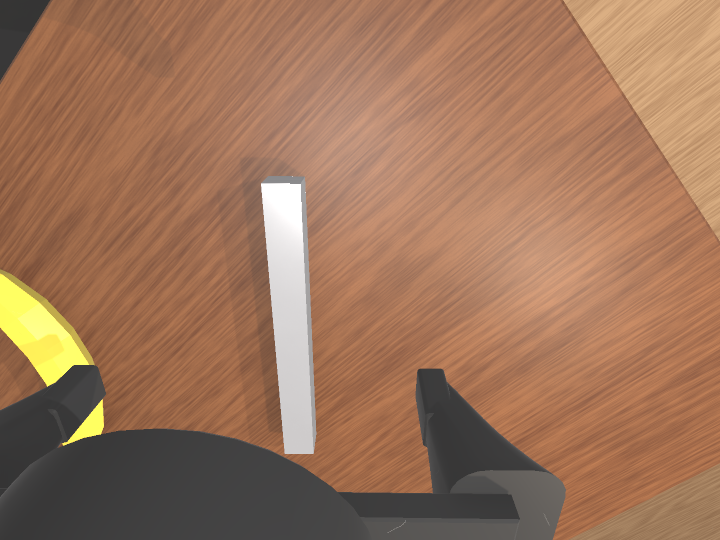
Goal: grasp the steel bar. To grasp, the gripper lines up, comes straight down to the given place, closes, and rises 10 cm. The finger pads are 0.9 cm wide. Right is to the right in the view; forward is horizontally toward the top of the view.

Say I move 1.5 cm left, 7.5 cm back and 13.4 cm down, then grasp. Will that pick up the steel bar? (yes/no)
yes

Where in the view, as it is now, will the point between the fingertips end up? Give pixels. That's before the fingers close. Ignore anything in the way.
[293, 340]

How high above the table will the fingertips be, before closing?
1.0 cm

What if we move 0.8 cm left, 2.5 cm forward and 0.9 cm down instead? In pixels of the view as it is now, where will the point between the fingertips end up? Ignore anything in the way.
[232, 295]

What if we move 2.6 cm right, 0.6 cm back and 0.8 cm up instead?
[343, 414]

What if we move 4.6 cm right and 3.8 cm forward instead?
[415, 270]

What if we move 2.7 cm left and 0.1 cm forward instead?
[173, 379]
